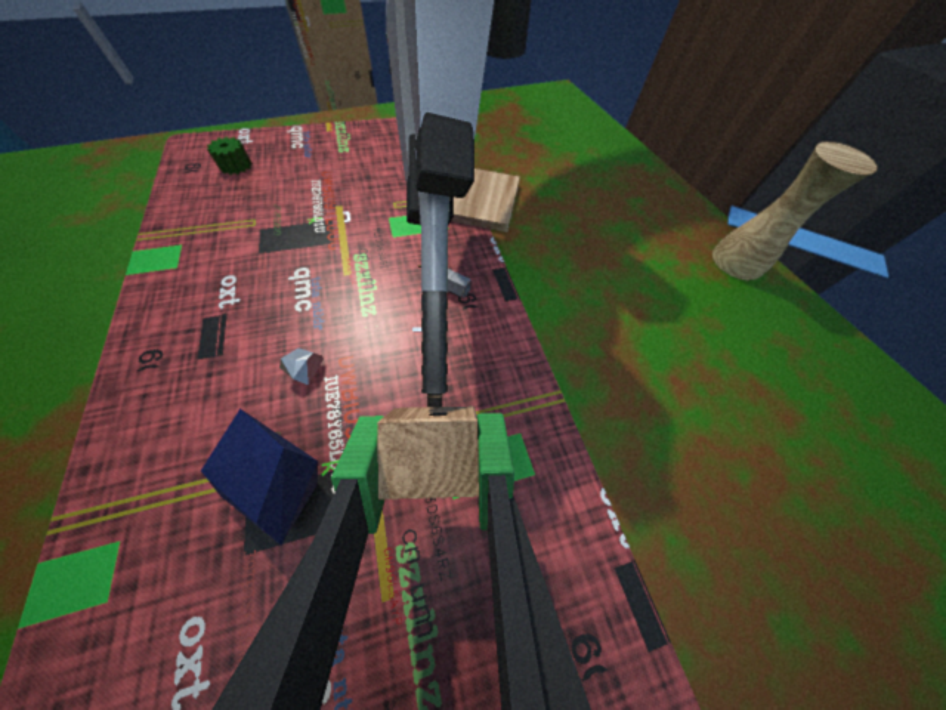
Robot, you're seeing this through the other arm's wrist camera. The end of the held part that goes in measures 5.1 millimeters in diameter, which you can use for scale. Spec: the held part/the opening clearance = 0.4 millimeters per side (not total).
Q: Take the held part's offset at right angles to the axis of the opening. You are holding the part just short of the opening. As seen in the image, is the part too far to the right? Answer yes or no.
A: No

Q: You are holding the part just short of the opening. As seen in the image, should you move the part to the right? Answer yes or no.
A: Yes
